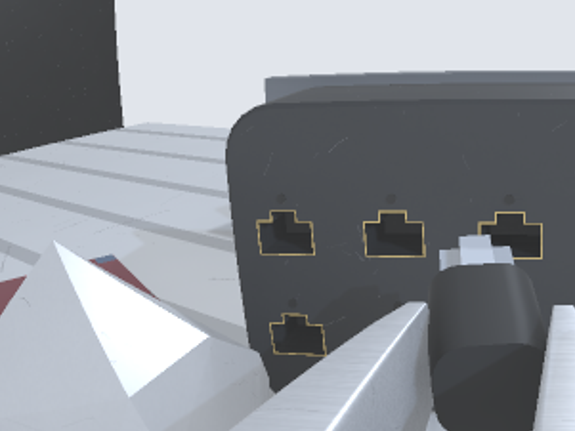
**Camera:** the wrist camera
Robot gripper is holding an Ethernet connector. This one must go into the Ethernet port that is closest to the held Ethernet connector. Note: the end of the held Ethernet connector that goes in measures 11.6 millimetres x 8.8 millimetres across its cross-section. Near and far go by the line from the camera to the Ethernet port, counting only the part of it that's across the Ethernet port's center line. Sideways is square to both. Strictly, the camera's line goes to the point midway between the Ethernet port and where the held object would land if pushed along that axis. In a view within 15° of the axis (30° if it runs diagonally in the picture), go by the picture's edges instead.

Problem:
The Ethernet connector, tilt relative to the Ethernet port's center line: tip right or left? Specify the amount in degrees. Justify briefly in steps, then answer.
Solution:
Tip at [475, 265]
30 mm back along its center line: [488, 357]
If it were straight, that would be at [443, 341]
The difference has a component of 47.4 px right
At about 7.62 px/mm, that's 47.4 / 7.62 = 6.2 mm
Its rear end leans asin(6.2 / 30) = 12° that way, so its tip points left
Answer: left, 12°

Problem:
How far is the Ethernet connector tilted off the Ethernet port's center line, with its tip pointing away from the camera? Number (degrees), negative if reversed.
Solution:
-1

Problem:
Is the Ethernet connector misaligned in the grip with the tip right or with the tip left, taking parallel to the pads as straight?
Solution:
left

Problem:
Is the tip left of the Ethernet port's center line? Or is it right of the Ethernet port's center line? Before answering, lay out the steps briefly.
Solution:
Tip at [475, 265], Ethernet port at [510, 240]
Gap along the axis ≈ 23.8 mm
Pushed straight in, it lands at [492, 225]
Its miss has a component of 22.3 px left
Scale that way ≈ 5.12 px/mm
Offset = 22.3 / 5.12 = 4.4 mm
Answer: left

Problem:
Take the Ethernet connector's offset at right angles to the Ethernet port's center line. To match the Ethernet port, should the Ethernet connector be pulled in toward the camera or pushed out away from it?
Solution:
Pushed out

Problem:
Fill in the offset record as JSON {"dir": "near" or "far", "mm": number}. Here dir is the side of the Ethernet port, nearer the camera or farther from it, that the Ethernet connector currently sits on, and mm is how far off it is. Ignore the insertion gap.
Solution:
{"dir": "near", "mm": 1.7}
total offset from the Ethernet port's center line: 4.7 mm
